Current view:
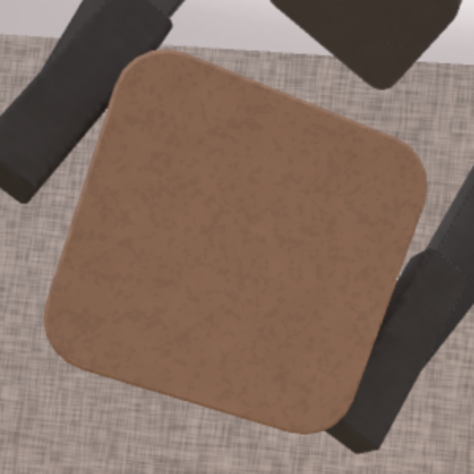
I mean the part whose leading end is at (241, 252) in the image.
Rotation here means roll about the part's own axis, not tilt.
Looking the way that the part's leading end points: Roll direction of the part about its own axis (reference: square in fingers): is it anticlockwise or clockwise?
Clockwise
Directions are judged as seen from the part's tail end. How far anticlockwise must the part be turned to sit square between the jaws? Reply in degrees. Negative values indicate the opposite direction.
19
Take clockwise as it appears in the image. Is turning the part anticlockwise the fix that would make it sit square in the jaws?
No
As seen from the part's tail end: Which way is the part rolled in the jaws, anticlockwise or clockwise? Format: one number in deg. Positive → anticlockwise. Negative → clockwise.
-19
